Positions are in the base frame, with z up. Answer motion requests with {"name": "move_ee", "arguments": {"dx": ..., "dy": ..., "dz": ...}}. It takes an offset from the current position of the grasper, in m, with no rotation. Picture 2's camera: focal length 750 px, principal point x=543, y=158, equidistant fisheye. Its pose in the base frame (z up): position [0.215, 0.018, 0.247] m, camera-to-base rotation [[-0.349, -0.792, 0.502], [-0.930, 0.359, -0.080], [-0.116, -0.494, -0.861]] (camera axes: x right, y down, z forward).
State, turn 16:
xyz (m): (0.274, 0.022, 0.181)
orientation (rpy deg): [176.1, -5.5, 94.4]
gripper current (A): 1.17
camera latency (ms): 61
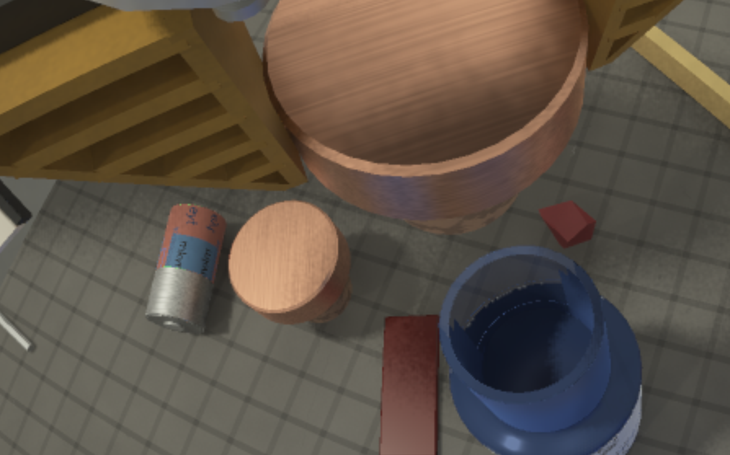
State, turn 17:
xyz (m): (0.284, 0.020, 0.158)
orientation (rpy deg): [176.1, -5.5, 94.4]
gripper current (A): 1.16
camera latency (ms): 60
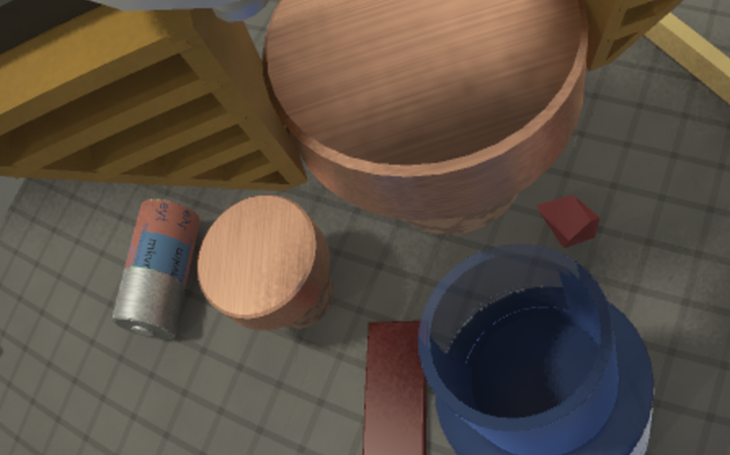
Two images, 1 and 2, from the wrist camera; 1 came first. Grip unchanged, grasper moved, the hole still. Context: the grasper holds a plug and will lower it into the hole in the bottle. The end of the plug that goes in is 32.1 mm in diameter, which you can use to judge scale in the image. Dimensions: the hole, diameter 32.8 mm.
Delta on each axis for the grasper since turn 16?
(0.010, -0.002, -0.023)

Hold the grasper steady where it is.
{"name": "move_ee", "arguments": {"dx": 0.000, "dy": 0.000, "dz": 0.000}}
